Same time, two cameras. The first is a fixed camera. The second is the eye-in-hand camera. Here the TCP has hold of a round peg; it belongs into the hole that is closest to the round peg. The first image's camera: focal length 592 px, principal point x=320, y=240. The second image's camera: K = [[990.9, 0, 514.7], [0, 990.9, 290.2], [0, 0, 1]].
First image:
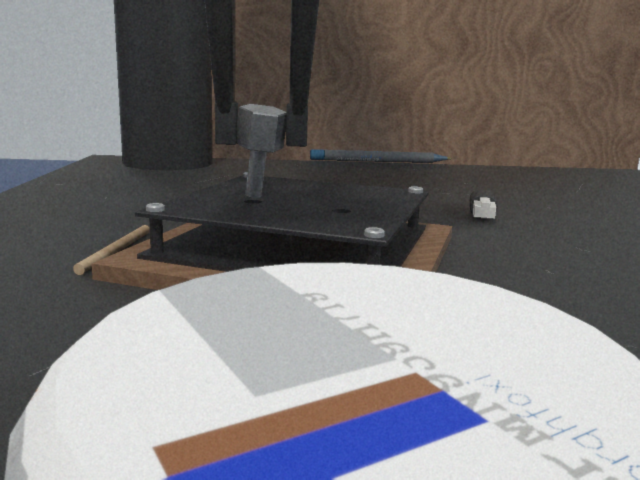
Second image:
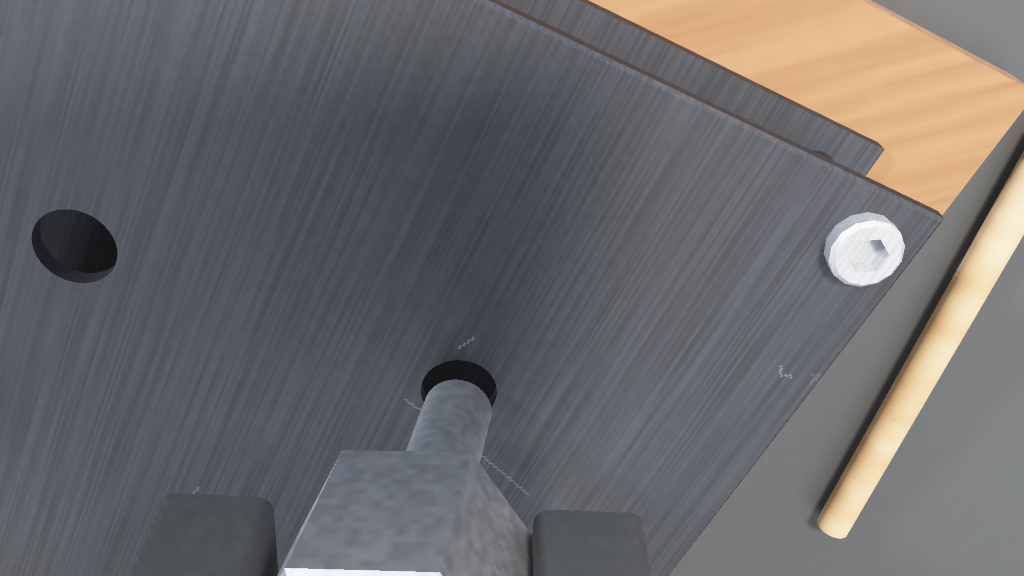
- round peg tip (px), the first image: x=253, y=194
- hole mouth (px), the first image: x=253, y=201
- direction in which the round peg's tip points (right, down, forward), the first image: [-0.16, 0.91, 0.38]
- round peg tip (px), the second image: x=457, y=409
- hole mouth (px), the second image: x=458, y=391
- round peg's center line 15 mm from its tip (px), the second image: x=430, y=497
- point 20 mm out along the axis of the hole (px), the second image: x=449, y=534
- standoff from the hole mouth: 2.8 mm
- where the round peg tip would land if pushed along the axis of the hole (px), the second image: x=458, y=392
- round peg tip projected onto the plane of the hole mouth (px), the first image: x=253, y=201
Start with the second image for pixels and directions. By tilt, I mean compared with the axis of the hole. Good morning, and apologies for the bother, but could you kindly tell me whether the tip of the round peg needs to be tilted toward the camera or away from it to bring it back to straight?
Toward
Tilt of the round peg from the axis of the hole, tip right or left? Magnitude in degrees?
7° right
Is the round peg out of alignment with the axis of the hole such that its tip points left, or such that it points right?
right
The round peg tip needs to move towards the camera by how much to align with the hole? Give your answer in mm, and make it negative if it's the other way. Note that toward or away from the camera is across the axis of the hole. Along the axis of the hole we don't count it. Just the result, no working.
0.1
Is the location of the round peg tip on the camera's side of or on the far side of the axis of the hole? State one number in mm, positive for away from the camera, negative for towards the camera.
0.1
